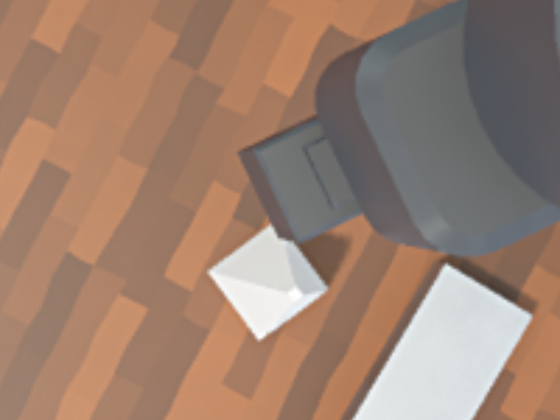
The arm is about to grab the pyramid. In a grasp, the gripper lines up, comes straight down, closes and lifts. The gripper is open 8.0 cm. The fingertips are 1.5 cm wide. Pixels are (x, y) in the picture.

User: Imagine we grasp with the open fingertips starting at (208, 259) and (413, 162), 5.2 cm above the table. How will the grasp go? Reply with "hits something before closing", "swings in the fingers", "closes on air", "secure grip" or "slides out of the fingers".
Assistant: closes on air
